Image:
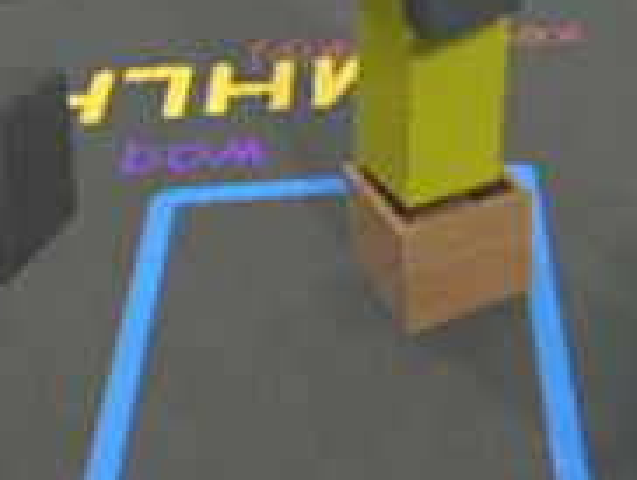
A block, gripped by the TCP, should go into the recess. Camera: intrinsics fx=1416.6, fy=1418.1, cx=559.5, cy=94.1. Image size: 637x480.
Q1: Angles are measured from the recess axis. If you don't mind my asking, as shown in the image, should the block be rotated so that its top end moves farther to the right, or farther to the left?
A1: Its top end should move 5° farther to the left.
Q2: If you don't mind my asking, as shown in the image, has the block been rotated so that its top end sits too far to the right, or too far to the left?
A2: Its top end sits 5° too far to the right.
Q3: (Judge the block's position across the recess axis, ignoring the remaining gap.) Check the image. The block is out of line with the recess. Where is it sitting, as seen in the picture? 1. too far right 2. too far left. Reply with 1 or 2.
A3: 2
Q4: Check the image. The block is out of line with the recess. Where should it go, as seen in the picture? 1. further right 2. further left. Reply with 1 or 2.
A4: 1
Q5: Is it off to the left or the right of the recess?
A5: left
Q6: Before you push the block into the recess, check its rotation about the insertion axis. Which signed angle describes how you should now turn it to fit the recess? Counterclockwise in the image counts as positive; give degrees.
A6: -5°
